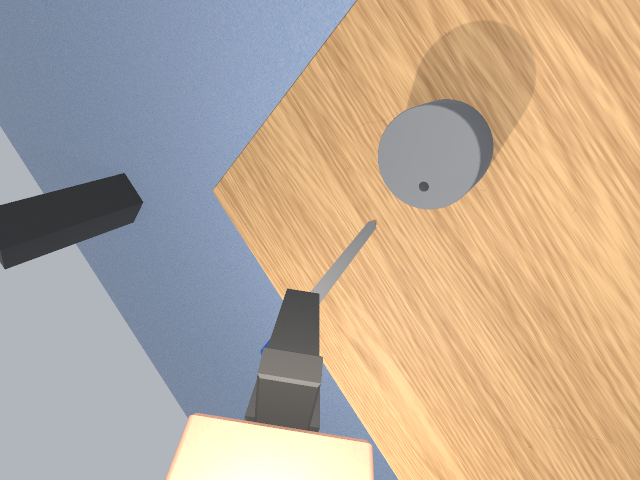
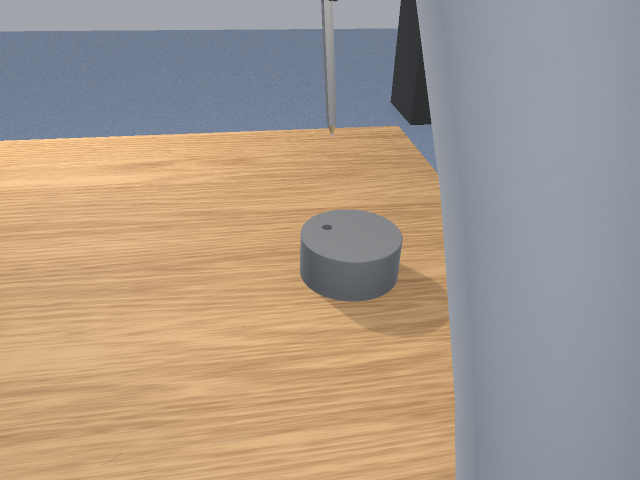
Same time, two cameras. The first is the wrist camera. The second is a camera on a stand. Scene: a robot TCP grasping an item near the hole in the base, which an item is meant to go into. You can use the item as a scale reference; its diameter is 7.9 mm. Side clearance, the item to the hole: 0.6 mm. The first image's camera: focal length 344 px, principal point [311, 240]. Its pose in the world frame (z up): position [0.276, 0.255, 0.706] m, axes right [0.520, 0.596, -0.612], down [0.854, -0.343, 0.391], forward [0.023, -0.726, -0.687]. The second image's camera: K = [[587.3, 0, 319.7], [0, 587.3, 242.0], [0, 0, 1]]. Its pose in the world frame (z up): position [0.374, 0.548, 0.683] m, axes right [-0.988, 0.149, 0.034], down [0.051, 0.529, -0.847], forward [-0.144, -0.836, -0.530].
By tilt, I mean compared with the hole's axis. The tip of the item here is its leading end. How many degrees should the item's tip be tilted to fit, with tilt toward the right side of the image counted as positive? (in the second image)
-4.2°
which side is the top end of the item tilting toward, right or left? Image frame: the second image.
left
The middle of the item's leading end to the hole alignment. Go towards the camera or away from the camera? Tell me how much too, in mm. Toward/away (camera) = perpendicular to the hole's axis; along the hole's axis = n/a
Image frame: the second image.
1 mm towards
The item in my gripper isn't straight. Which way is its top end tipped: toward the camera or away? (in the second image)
Toward the camera.
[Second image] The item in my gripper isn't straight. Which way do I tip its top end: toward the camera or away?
Away from the camera.
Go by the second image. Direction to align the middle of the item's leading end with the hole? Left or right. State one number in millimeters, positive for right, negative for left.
-1
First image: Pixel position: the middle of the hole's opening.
[423, 186]
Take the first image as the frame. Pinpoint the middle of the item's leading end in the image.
[376, 219]
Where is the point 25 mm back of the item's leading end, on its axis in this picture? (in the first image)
[365, 233]
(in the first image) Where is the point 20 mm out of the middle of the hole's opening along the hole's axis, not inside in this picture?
[414, 193]
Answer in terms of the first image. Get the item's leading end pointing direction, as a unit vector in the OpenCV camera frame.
[0.44, -0.41, 0.80]
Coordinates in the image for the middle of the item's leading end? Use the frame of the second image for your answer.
[332, 136]
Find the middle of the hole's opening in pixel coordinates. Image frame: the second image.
[327, 227]
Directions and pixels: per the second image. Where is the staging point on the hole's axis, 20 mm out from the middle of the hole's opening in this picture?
[328, 207]
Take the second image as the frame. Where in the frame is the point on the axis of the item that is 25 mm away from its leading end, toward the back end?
[331, 109]
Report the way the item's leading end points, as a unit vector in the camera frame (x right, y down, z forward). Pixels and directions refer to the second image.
[0.05, 0.73, 0.68]
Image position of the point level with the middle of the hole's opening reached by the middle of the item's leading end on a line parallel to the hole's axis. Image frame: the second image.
[327, 226]
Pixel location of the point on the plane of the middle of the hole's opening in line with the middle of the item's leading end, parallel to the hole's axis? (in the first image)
[422, 186]
